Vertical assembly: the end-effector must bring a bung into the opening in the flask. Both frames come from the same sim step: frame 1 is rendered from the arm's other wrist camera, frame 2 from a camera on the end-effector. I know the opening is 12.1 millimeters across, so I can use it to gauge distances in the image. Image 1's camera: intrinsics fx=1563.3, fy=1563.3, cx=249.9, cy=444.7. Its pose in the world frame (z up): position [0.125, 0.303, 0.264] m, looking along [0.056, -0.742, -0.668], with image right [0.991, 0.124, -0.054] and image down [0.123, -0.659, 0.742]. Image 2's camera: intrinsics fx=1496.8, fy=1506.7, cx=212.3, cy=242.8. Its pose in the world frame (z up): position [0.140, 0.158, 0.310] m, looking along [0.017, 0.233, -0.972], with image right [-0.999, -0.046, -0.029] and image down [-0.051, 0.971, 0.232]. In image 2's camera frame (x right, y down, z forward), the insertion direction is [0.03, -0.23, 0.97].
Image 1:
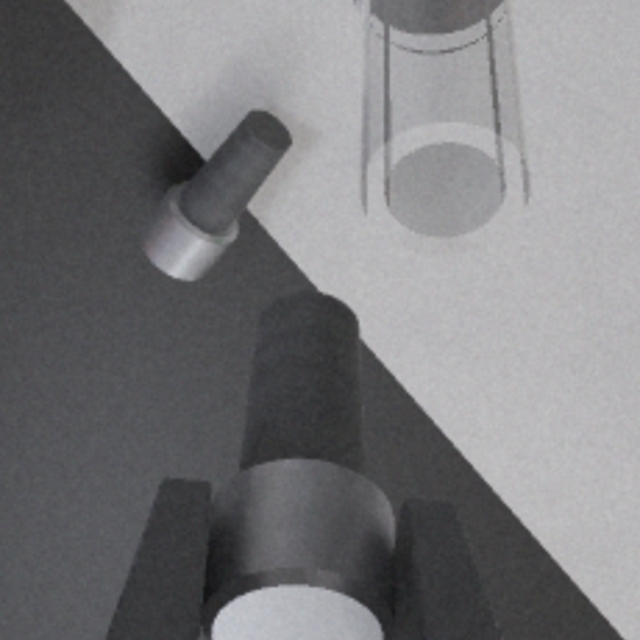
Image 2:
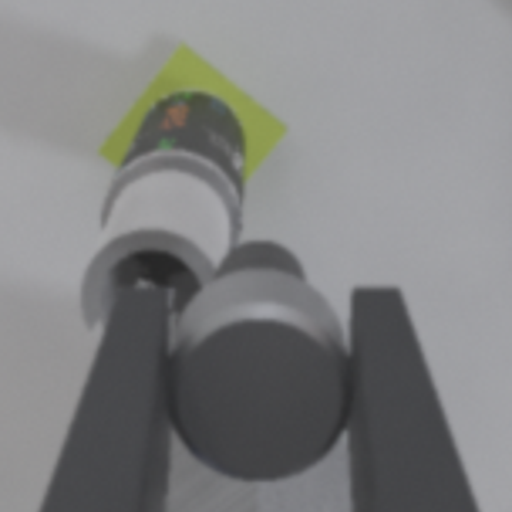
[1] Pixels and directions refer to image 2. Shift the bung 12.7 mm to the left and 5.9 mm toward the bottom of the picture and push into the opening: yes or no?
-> Yes. It's already straight, so go ahead.
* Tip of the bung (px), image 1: [308, 329]
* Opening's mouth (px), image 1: [444, 191]
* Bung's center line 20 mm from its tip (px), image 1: [302, 487]
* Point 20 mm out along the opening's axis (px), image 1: [451, 329]
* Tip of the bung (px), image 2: [260, 285]
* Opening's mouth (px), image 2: [151, 299]
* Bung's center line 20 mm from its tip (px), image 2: [259, 341]
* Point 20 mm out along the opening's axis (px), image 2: [138, 350]
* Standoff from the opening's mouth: 15.5 mm
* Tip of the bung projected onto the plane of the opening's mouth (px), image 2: [259, 250]
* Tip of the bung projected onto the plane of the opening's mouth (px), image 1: [312, 224]
